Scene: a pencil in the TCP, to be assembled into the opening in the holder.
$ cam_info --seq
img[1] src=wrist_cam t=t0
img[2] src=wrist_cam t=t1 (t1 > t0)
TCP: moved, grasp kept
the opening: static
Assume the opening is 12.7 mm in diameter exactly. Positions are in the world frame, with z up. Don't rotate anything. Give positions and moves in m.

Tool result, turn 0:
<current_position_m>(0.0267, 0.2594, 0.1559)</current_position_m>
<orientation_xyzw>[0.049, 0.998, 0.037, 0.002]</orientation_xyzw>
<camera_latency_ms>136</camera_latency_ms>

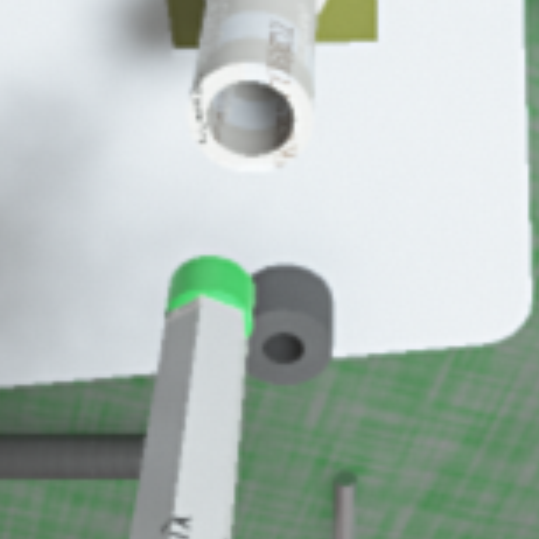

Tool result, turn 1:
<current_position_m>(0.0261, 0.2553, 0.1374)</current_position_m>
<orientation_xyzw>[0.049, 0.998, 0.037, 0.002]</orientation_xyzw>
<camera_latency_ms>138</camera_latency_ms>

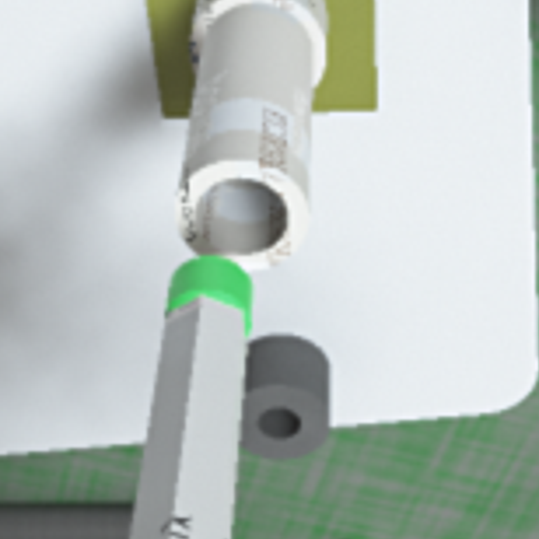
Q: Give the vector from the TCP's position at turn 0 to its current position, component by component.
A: (-0.0006, -0.0041, -0.0185)
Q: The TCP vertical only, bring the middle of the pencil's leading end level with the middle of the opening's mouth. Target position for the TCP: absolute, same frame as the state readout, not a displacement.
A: (0.0261, 0.2553, 0.1270)
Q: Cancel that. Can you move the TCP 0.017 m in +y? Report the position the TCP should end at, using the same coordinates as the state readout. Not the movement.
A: (0.0261, 0.2723, 0.1374)
